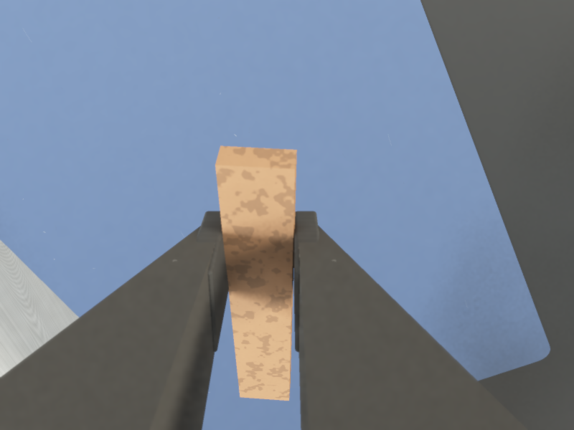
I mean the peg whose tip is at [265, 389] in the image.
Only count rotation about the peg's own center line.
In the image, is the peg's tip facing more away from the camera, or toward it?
Away
